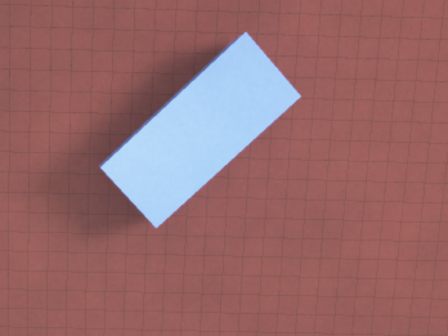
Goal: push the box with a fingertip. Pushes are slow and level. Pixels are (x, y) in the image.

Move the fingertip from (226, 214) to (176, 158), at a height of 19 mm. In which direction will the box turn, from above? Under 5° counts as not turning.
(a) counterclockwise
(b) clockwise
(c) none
b
